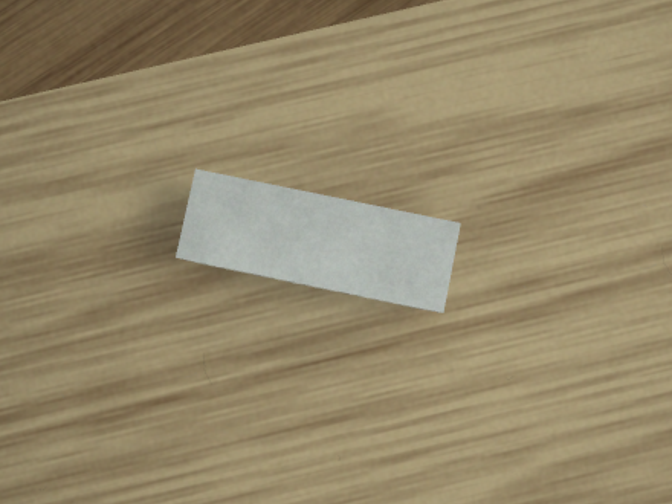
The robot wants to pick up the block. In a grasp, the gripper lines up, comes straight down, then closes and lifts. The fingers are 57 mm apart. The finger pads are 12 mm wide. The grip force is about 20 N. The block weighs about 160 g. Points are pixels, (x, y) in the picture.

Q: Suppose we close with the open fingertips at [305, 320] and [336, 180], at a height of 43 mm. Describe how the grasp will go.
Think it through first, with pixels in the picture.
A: Way in: clear.
The fingers overlap it by 5 mm from their tips.
Width at the pads: 35 mm
Once gripped, the pads press on it head-on.
Weight: about 160 g
Center of mass: [319, 245], 2 mm horizontally from the middle of where it's gripped
The pads can hold that.
Answer: It's held firmly, and lifts cleanly.
